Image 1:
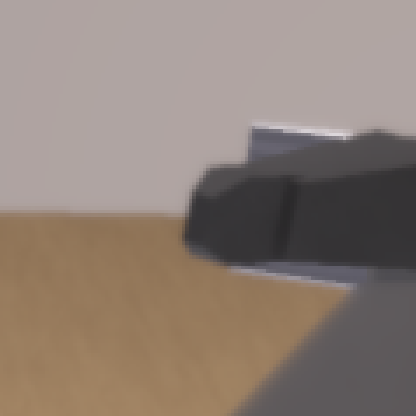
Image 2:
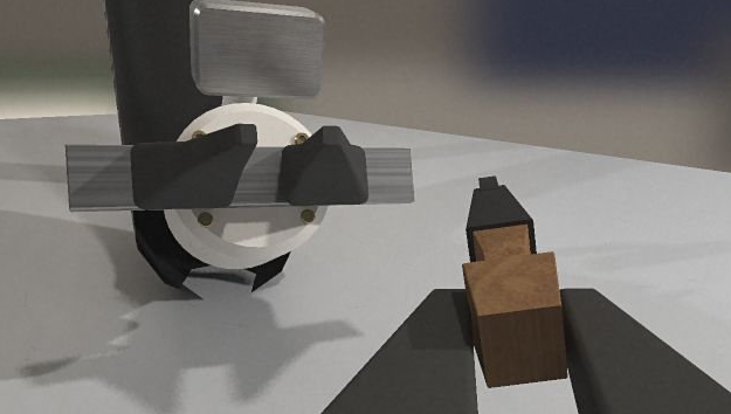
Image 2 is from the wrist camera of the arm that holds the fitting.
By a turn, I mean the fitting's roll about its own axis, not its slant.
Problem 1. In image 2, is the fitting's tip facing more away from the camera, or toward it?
Away
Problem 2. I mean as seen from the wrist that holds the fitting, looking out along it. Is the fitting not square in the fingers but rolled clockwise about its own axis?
No
